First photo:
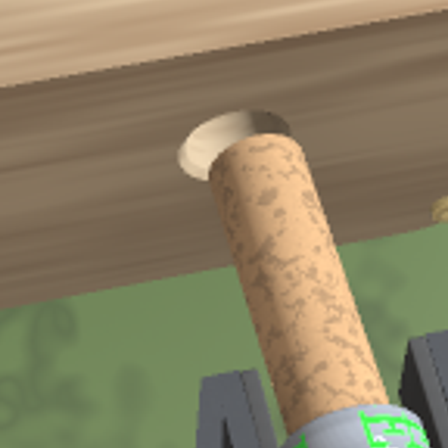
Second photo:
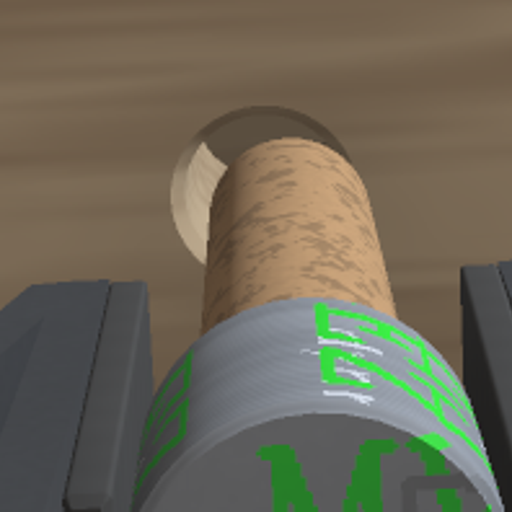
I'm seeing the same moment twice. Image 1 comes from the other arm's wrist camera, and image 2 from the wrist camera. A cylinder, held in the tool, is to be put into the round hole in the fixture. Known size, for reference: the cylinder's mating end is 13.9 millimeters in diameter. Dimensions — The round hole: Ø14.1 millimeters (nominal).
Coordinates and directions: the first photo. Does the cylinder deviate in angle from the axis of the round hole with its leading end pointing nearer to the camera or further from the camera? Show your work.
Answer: If it were straight, the cylinder would be seen about 56° from end-on
It's seen about 53° from end-on
Its tail end leans 56 - 53 = 3° nearer to the camera, so its leading end points further from the camera
Final answer: Further

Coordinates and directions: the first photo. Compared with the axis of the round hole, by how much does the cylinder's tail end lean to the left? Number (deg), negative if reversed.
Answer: -1

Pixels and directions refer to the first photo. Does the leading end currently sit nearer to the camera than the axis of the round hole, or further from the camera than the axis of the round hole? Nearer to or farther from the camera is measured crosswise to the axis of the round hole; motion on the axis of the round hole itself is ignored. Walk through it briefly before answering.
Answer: The first photo: leading end at x=255, y=166, round hole at x=235, y=146
The second photo: leading end at x=290, y=217, round hole at x=264, y=196
Let g be the gap along the axis, d the offset away from the first photo's camera, and s the offset to the right in the first photo
s ≈ 2.0 mm
In the first photo it looks 3.6 mm out along the axis: 0.82 g + 0.57 d = 3.6
In the second photo it looks 1.8 mm out along the axis: 0.34 g + 0.92 d - 0.22 s = 1.8
Solving: g = 3.6 mm, d = 1.1 mm
Final answer: Further

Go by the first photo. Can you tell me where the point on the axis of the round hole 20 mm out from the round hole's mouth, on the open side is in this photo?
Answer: x=268, y=262

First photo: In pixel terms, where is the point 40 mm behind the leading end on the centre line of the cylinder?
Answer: x=331, y=399

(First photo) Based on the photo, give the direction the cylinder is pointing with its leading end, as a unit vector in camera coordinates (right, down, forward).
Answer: [-0.24, -0.79, 0.56]

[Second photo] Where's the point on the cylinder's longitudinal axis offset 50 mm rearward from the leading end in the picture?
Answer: x=311, y=482

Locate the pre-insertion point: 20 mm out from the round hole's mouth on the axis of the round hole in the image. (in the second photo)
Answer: x=264, y=287

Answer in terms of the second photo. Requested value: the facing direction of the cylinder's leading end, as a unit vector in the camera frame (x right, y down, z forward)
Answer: [-0.02, -0.07, 1.00]

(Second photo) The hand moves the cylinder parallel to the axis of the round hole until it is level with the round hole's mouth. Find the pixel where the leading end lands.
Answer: x=289, y=203

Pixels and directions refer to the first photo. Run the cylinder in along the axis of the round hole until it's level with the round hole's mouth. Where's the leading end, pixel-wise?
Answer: x=249, y=146
